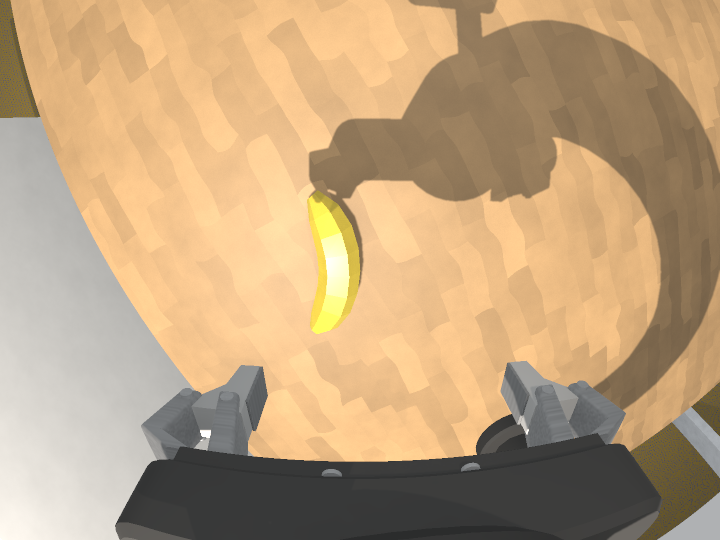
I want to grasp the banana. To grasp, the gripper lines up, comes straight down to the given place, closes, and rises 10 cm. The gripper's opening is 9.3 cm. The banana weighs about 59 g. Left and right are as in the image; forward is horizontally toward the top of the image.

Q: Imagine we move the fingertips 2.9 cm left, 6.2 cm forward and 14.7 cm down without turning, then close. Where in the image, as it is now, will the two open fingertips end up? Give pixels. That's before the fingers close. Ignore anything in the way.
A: (270, 181) and (398, 179)

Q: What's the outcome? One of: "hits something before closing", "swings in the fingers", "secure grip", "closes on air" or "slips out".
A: closes on air

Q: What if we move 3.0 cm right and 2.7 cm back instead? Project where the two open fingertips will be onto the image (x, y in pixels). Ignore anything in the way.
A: (343, 432) and (548, 417)

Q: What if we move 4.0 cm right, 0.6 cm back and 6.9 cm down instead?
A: (367, 316) and (522, 312)
